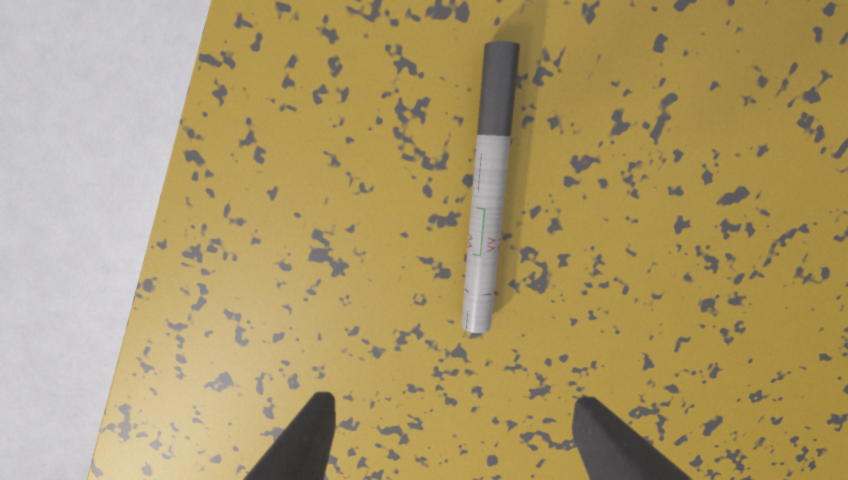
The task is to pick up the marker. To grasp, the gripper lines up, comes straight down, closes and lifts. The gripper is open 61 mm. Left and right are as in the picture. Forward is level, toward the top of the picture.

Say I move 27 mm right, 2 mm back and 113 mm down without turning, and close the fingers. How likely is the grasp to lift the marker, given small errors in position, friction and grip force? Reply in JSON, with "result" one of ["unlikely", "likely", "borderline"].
{"result": "likely"}

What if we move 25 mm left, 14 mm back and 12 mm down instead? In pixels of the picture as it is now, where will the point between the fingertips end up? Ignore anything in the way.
(366, 427)

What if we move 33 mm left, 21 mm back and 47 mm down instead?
(358, 379)

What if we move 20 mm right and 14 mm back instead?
(529, 459)

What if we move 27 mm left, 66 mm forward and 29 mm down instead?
(355, 146)
